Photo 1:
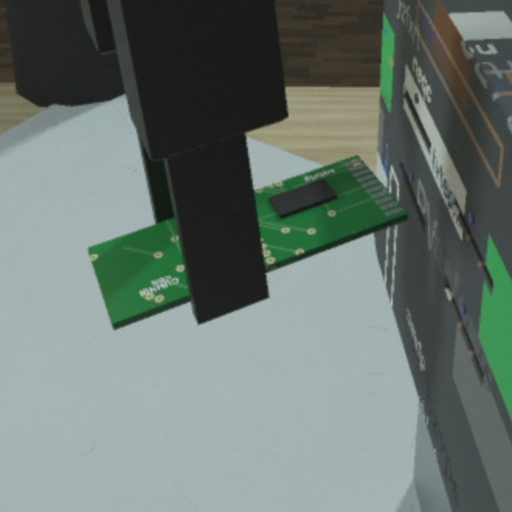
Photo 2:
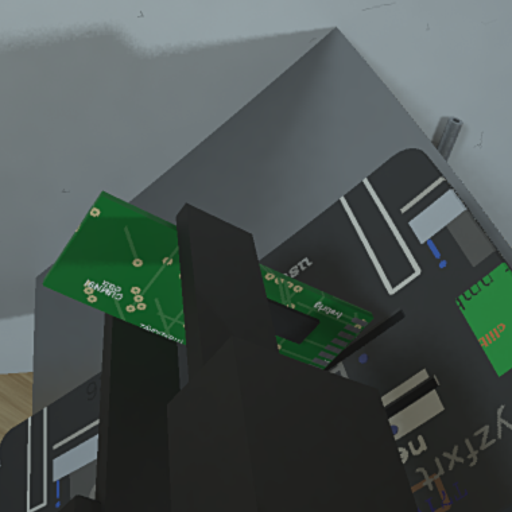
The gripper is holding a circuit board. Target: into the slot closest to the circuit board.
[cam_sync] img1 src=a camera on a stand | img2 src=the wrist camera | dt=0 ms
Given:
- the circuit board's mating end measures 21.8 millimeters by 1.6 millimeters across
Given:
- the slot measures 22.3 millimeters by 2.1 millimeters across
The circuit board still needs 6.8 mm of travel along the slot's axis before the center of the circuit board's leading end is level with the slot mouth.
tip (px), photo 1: [382, 185]
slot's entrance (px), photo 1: [411, 193]
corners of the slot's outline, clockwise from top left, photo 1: [399, 158], [424, 223], [424, 232], [399, 166]
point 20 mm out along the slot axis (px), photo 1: [315, 200]
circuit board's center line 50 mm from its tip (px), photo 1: [141, 272]
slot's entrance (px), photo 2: [357, 343]
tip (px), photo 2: [337, 352]
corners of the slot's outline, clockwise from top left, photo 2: [313, 368], [399, 309], [403, 316], [315, 376]
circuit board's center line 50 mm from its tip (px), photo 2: [112, 258]
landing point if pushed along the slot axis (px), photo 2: [354, 364]
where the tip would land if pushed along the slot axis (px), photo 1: [415, 183]
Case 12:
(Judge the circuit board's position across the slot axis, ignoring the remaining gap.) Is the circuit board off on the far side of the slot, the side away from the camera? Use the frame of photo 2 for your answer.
No
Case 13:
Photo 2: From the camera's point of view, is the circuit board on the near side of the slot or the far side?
The near side.
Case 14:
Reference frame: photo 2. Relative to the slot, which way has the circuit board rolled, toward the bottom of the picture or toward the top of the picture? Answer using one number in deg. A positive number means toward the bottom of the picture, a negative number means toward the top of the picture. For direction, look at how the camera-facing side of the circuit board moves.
0
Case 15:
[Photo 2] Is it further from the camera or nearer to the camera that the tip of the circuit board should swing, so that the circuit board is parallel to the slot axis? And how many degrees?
further, 13°
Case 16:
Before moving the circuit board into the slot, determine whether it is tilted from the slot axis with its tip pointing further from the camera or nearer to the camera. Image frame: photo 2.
nearer
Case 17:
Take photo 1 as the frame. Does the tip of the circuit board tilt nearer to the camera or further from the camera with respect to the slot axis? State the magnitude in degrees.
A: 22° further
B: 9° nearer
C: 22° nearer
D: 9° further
D
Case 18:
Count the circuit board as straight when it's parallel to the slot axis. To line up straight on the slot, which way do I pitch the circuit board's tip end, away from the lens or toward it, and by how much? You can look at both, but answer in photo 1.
Toward the lens, 9°
